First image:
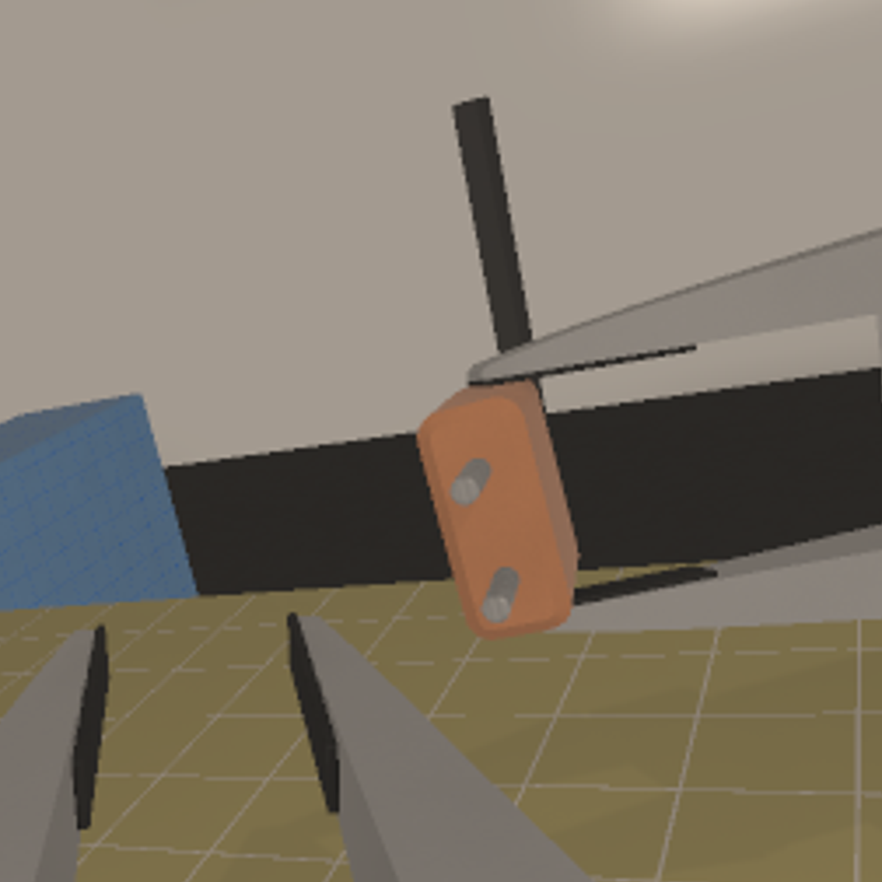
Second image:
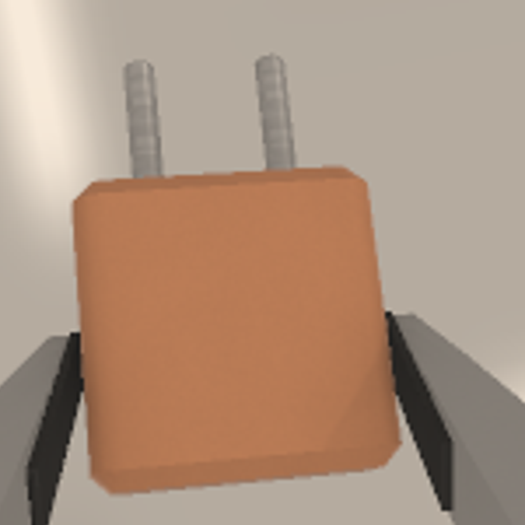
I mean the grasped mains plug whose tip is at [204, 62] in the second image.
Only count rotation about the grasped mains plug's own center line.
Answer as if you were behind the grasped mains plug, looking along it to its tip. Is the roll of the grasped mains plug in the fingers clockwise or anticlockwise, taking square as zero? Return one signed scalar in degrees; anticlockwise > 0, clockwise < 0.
-7.1
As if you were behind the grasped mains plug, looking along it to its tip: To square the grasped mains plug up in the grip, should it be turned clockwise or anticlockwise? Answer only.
anticlockwise
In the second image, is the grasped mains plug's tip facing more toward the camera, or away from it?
away
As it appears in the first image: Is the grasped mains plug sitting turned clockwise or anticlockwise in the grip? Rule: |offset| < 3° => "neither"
anticlockwise
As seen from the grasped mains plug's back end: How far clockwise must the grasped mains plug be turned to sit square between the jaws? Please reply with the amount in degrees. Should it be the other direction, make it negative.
-7.1
